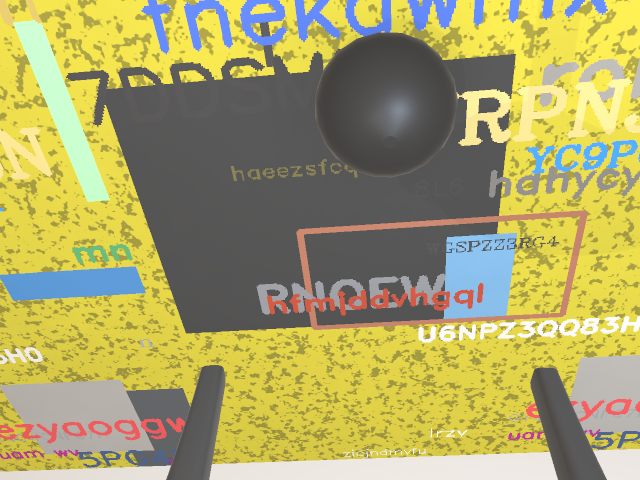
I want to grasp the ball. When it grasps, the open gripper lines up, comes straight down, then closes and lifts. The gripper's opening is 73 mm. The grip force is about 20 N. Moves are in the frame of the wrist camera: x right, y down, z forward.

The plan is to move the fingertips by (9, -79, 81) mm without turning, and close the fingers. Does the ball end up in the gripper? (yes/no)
yes

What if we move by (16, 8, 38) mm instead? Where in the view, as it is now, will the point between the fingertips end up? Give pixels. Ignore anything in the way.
(417, 372)

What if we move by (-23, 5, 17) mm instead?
(286, 378)

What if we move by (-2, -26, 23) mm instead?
(361, 264)

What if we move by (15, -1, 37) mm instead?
(415, 345)

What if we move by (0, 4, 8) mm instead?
(374, 385)

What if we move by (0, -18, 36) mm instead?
(365, 288)
